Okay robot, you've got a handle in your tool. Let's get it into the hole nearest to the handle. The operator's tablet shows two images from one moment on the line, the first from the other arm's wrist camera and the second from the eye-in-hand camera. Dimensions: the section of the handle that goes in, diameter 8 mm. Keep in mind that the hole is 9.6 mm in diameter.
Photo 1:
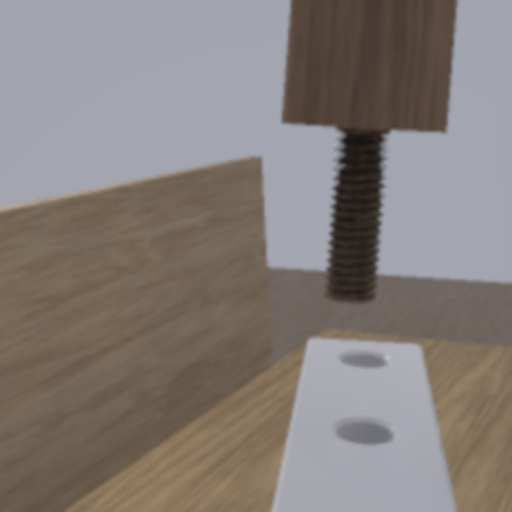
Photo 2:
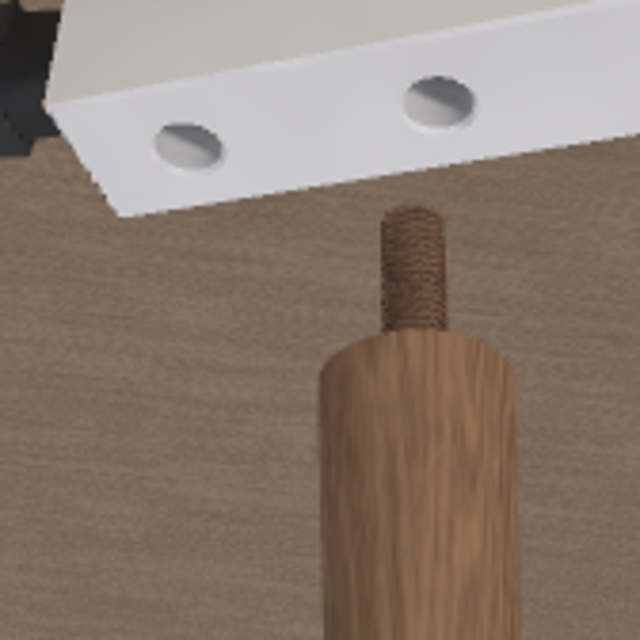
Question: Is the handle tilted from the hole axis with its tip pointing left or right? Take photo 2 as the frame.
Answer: left
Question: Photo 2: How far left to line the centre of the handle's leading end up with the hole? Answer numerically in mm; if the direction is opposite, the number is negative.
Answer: -2.7
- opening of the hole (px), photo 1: [365, 430]
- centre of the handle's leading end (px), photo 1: [349, 298]
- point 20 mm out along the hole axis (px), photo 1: [374, 309]
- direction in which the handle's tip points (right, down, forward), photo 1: [-0.05, 0.94, 0.34]
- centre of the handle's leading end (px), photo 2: [412, 222]
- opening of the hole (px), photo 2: [437, 106]
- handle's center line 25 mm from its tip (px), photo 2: [416, 393]
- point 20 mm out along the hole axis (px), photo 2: [434, 226]
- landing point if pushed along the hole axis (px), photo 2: [417, 88]
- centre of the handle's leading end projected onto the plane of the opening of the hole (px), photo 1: [341, 433]
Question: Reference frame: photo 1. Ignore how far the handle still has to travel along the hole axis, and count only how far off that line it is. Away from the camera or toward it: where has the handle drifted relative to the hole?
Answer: Toward it
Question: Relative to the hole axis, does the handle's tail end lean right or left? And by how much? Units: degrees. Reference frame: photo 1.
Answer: 1° right
